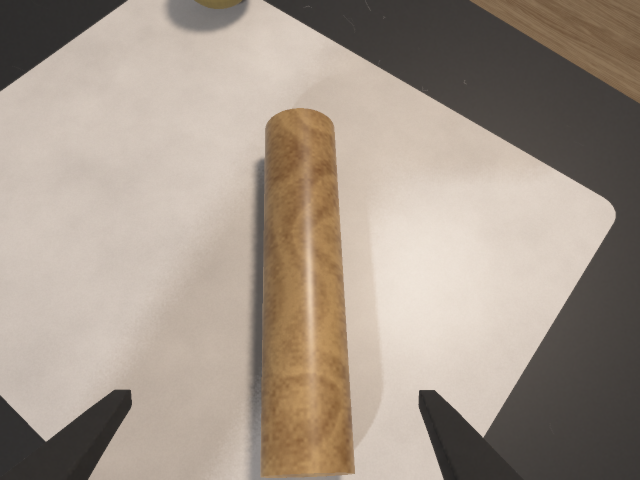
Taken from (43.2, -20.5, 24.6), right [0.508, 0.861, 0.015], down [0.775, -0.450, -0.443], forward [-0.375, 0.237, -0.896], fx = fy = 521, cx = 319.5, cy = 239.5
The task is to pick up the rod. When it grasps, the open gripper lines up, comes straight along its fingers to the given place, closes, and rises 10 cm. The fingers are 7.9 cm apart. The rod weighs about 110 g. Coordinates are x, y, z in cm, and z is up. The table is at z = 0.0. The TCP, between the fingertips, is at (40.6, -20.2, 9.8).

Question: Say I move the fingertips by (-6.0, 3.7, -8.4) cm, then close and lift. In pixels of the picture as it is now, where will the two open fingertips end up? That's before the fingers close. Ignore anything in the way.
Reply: (213, 276) and (378, 277)

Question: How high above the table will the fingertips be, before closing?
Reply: 1.4 cm

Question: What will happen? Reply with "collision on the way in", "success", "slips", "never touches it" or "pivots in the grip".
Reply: success

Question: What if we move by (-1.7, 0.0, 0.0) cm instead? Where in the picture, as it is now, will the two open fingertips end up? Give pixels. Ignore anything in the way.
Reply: (109, 343) and (383, 344)

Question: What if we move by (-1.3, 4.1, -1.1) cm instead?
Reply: (248, 300) and (492, 301)
